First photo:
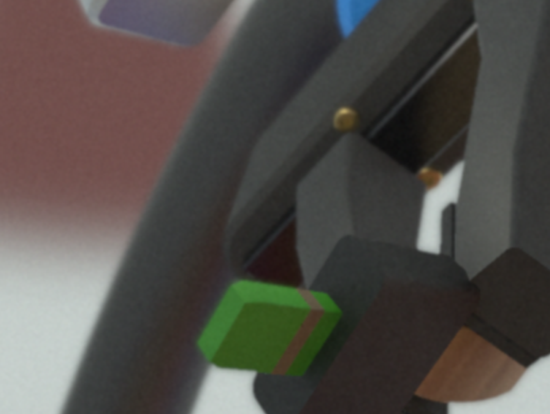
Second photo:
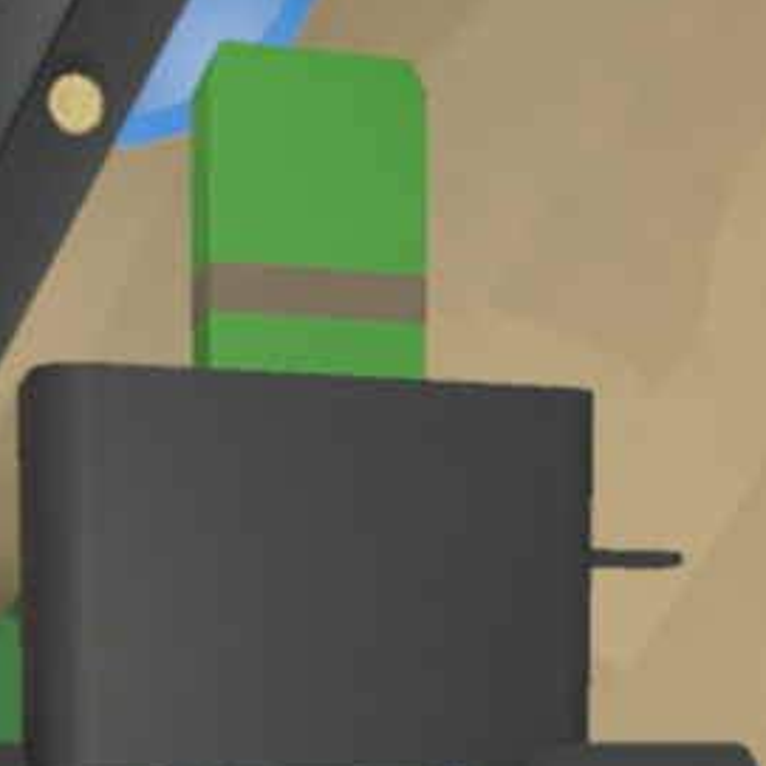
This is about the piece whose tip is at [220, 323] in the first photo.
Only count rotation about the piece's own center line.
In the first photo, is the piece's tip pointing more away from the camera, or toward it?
toward
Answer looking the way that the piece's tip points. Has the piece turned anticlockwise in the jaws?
no
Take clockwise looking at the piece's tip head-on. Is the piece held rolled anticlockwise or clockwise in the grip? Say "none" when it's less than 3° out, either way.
anticlockwise
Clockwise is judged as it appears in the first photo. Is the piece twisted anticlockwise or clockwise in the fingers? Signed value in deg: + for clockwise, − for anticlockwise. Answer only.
-16
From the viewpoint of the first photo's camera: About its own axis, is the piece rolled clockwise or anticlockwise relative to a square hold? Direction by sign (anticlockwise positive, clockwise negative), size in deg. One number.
16
